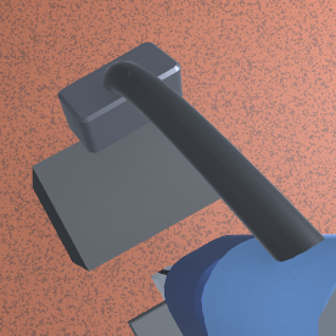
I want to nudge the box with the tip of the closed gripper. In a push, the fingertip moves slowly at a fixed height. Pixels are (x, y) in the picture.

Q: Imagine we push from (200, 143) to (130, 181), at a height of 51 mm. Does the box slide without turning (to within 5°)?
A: Yes.
